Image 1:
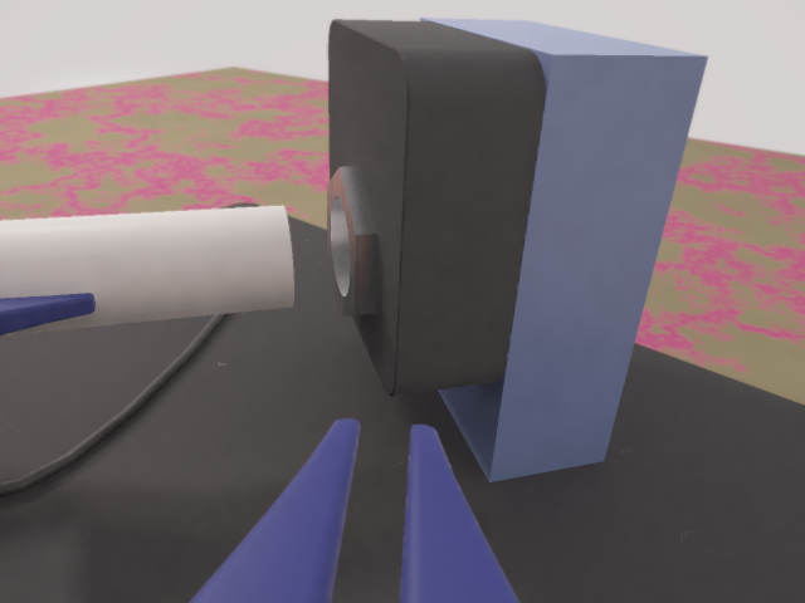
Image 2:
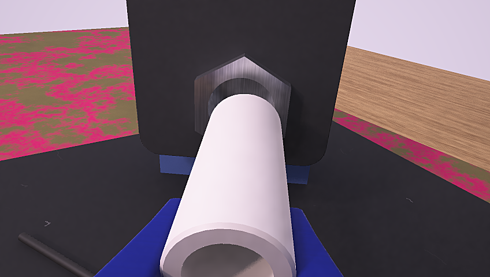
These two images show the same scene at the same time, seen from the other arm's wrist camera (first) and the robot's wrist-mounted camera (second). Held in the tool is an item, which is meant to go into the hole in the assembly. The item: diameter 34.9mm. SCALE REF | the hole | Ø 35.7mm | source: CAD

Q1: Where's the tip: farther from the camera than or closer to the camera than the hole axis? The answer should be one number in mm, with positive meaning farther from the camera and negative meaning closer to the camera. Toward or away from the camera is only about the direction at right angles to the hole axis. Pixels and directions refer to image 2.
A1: 0.9
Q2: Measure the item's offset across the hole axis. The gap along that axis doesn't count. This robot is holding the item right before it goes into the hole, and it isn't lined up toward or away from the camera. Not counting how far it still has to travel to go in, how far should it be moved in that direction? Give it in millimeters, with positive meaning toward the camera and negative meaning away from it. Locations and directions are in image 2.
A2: +0.9 mm
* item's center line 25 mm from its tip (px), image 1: (211, 262)
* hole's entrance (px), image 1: (339, 246)
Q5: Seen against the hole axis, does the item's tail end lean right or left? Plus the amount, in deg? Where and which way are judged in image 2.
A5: 0.0 degrees
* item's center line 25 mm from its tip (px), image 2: (241, 153)
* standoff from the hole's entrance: 19.0 mm
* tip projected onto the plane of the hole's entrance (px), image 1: (341, 252)
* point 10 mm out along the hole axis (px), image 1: (311, 248)
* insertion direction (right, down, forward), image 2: [0.05, -0.46, 0.89]
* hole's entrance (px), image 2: (241, 110)
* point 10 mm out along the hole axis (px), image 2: (239, 117)
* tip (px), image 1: (287, 256)
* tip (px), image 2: (245, 127)
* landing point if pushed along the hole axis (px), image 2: (246, 112)
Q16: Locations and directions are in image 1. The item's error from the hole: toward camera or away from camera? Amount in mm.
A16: Toward camera, 2.4 mm.
